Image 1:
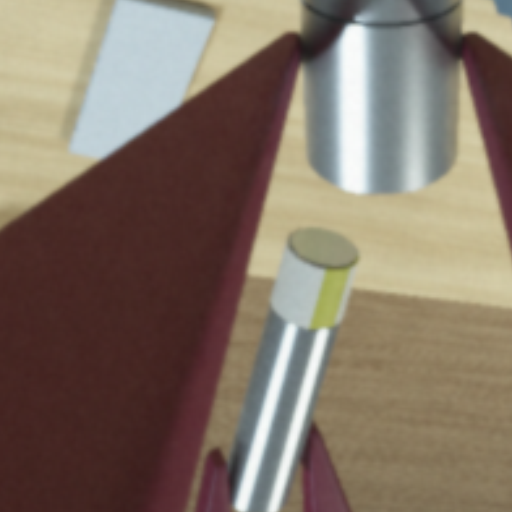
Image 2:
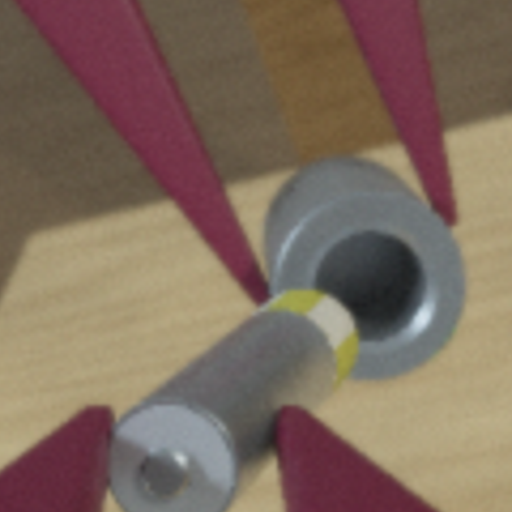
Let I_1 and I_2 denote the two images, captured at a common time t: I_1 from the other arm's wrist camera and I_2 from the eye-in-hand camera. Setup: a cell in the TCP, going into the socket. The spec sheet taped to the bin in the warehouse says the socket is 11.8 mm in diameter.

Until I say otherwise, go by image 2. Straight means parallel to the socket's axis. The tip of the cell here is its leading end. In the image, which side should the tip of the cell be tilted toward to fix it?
Left

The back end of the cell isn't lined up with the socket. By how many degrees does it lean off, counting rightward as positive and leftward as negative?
-16°

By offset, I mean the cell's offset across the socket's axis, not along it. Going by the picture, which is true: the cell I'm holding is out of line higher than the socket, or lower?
lower

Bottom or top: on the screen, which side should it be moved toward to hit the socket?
top

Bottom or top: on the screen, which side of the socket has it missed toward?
bottom

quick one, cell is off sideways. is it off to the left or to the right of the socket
to the left

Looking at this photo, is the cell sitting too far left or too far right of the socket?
It's sitting too far left.
